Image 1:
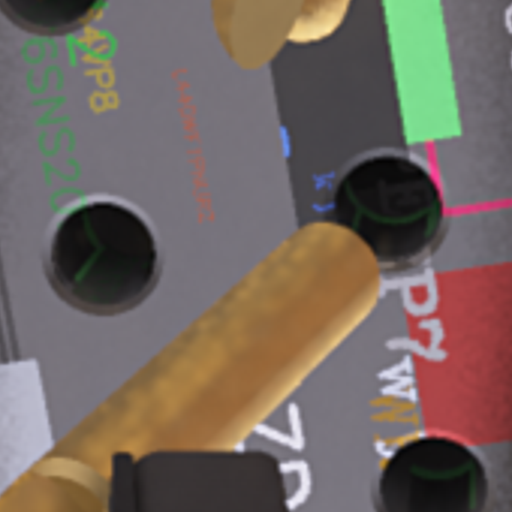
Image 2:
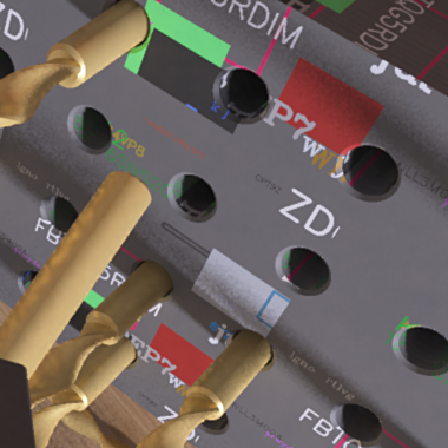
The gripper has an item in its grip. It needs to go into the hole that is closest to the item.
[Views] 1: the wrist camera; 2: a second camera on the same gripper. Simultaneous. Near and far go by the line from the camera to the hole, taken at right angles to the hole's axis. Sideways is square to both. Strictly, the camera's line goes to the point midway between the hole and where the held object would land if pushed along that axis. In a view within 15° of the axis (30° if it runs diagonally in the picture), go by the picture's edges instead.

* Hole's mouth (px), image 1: (387,210)
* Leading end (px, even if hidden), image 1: (332,270)
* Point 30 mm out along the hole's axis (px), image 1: (370,294)
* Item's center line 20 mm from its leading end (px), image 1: (204,392)
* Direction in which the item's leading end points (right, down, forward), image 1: [0.48, -0.36, 0.80]
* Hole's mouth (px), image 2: (241,95)
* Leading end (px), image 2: (131,185)
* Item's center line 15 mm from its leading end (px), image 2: (73,268)
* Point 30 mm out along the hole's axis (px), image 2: (131,188)
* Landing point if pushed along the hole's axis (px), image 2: (228,103)
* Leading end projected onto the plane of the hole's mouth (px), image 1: (353,199)
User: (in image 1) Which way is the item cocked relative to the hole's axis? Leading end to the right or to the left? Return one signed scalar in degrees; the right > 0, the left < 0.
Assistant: 18
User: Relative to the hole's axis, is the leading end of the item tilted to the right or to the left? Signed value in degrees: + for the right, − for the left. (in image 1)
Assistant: 18
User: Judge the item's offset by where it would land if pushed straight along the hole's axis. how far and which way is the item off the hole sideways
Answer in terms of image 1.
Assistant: 2.5 mm left
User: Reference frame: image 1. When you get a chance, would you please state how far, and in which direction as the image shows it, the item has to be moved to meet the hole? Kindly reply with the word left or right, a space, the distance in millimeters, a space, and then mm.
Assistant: right 2.5 mm
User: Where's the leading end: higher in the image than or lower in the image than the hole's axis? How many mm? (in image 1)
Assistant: 0.8 mm higher
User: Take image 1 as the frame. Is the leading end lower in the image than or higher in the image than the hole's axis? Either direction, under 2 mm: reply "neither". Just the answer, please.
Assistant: neither
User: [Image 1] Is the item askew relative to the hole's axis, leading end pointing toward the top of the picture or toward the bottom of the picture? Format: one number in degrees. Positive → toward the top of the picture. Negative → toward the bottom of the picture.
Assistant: 10
